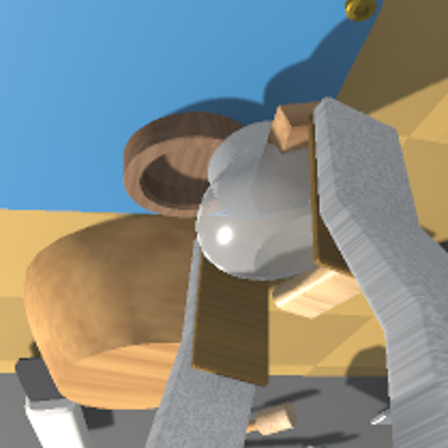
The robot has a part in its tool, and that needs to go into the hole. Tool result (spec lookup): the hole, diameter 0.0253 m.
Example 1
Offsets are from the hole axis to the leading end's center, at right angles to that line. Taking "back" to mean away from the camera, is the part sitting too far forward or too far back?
too far forward

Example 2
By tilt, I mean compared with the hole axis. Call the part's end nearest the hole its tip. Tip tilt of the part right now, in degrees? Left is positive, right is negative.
+15°

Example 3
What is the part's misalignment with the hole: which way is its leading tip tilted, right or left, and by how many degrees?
Left, 15 degrees

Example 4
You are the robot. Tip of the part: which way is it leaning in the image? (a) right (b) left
b

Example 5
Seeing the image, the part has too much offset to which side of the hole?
The right

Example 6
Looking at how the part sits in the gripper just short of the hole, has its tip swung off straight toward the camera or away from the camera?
Its tip has swung 2° away from the camera.

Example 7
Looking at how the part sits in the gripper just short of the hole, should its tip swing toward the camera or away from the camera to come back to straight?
Its tip should swing 2° toward the camera.
